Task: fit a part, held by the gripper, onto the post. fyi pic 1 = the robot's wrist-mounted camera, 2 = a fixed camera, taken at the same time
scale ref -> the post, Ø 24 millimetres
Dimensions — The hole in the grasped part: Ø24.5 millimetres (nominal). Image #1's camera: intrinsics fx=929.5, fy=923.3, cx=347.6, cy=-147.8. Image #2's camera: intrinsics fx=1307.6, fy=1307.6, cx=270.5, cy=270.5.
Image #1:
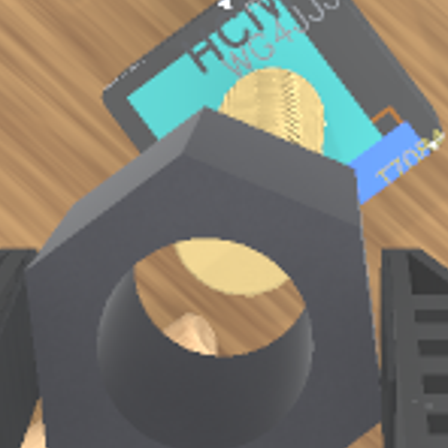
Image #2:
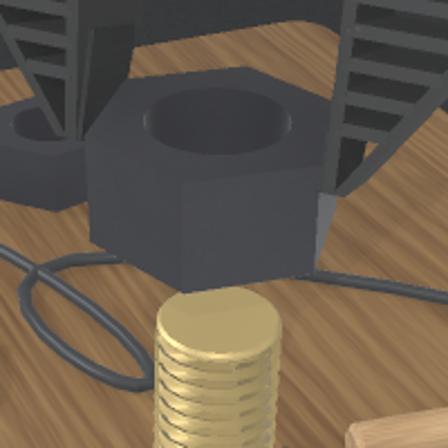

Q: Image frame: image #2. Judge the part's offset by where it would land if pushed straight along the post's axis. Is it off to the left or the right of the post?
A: left
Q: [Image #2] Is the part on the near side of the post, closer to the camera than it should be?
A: Yes
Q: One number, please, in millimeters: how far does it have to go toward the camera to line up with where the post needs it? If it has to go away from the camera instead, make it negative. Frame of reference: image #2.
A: -2.8 mm
